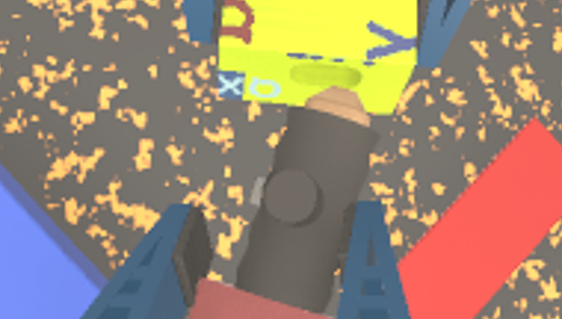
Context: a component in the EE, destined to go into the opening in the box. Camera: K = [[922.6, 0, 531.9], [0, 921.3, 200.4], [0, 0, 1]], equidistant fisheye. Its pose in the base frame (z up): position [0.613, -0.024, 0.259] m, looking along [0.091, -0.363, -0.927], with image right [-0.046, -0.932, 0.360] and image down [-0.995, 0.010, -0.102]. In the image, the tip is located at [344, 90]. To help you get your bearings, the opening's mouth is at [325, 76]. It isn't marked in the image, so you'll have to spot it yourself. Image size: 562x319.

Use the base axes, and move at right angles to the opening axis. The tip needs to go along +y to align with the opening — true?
Yes
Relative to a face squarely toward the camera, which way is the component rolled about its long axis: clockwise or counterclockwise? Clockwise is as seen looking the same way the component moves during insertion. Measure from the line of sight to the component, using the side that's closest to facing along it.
Counterclockwise
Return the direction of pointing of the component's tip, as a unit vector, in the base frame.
[0.95, -0.32, 0.05]
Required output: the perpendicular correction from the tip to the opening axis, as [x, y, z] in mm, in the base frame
[-0.2, 3.6, -2.7]
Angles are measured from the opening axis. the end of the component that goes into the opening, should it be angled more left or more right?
left
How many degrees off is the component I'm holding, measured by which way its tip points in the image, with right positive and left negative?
15°
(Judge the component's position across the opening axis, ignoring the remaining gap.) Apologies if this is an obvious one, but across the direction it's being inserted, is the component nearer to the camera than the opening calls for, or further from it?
nearer
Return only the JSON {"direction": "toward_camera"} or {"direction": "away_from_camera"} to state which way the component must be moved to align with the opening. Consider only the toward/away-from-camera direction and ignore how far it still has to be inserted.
{"direction": "away_from_camera"}
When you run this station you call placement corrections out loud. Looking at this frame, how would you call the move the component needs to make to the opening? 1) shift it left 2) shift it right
1
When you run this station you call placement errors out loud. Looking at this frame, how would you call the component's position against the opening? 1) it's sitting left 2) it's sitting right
2
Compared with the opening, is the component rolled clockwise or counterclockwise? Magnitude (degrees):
17 deg counterclockwise
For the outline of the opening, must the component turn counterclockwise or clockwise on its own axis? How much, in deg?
17 deg clockwise
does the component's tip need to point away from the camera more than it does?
yes
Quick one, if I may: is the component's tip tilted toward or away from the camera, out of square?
Toward
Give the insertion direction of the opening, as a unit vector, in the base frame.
[0.97, -0.10, -0.21]
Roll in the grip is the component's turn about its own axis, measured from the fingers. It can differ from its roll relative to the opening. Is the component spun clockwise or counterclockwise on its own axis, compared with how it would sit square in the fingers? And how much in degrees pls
2 deg counterclockwise
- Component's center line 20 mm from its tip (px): [313, 188]
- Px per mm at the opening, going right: 5.0
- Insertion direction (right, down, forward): [-0.02, -0.95, 0.32]
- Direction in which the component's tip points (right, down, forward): [0.27, -0.95, 0.15]
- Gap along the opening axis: 4.0 mm
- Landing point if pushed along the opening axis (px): [346, 72]
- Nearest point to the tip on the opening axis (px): [324, 94]
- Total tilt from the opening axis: 20 deg
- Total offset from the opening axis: 4.5 mm
